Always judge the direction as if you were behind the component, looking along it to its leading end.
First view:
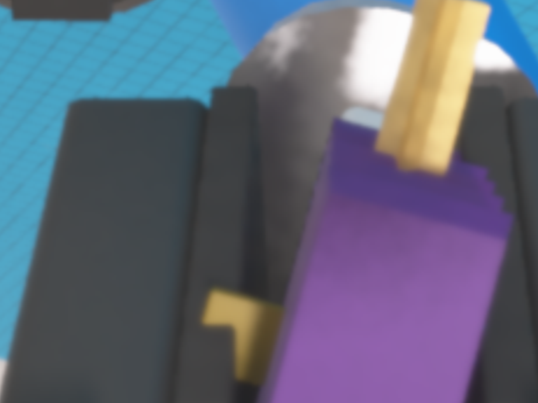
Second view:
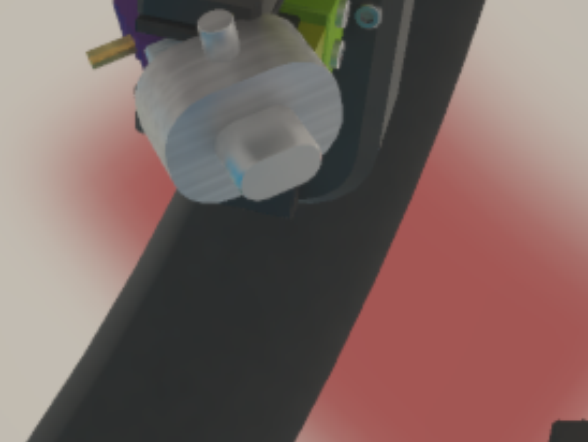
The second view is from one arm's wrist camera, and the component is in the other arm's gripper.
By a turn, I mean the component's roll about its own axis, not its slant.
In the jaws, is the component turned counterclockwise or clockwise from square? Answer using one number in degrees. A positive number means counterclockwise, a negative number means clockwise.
-15
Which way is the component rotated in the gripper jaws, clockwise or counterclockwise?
clockwise
